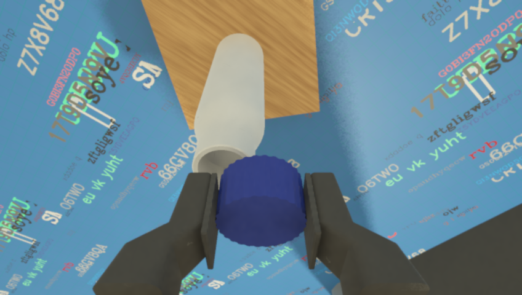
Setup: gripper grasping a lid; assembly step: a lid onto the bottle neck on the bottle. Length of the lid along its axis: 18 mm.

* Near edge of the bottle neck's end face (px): (223, 146)
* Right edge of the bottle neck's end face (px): (253, 172)
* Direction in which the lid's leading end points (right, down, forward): [0.00, -0.68, 0.73]
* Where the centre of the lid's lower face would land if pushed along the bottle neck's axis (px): (261, 169)
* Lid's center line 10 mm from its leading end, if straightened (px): (261, 203)
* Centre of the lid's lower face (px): (261, 183)

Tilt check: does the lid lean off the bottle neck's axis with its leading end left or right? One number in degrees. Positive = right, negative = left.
-0.4

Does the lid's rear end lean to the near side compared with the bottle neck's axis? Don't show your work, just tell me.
No

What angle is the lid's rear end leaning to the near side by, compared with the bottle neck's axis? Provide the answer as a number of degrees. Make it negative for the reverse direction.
-5.5
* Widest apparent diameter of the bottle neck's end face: 60 px
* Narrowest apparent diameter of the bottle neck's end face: 44 px
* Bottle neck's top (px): (223, 170)

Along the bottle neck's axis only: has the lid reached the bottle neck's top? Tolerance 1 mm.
No
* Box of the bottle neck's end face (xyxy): [193, 146, 253, 191]
